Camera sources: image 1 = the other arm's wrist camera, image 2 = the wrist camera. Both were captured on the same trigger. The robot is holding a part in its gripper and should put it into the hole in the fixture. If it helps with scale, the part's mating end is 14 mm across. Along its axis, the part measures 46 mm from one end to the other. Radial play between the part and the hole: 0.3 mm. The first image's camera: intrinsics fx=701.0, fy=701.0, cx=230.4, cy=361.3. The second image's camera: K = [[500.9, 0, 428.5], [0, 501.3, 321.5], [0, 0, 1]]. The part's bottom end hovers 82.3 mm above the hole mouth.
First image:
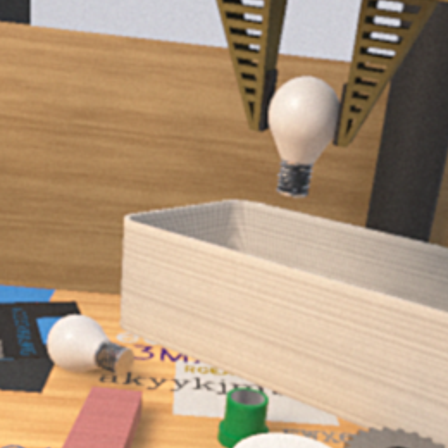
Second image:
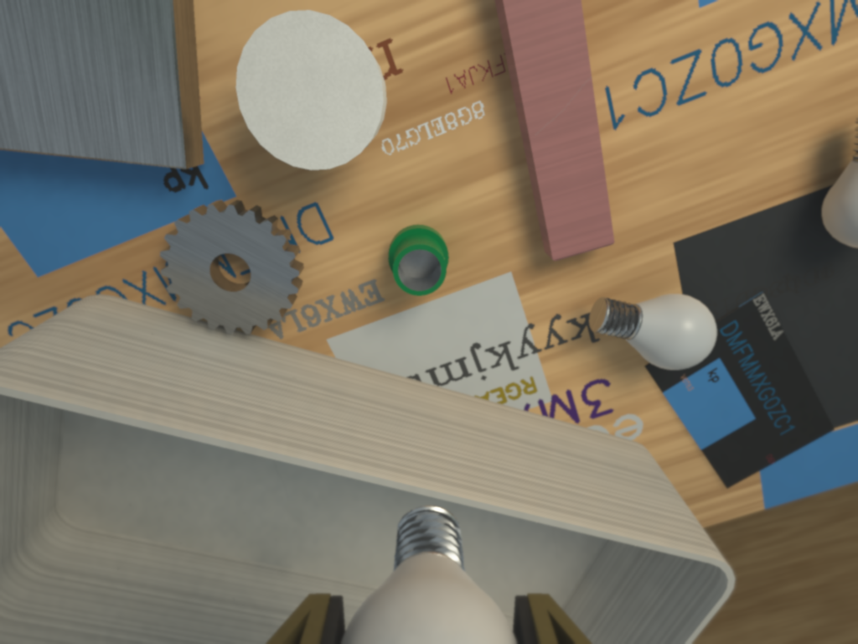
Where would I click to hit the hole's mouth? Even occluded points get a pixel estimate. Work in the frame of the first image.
(247, 397)

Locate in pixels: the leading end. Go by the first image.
(292, 192)

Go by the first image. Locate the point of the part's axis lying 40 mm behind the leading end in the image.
(308, 92)

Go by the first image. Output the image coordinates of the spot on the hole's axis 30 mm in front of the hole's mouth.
(255, 331)

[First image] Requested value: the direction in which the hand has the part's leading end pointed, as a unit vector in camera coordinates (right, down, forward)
[-0.12, 0.87, 0.48]

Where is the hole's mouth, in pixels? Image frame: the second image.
(419, 270)

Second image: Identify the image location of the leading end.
(428, 530)

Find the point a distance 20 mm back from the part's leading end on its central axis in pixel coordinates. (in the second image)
(428, 611)

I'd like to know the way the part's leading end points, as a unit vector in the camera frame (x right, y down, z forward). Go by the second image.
[0.00, -0.32, 0.95]

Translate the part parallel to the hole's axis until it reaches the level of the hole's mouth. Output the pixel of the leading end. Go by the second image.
(418, 355)

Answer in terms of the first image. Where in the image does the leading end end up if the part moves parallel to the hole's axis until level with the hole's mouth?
(268, 370)

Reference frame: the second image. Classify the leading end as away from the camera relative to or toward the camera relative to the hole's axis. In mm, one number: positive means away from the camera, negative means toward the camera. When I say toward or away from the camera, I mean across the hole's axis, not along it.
32.1

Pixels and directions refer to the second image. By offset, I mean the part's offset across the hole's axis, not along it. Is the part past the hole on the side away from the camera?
Yes

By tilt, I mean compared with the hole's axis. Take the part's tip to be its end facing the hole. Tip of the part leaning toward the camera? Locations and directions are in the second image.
No

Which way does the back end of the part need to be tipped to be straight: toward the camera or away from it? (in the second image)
The back end needs to be tipped away from the camera.

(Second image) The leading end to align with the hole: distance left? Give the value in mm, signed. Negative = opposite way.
-2.4

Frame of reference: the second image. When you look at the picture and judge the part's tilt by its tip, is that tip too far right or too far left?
The tip is too far right.

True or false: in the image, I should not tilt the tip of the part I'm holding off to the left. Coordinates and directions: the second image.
False
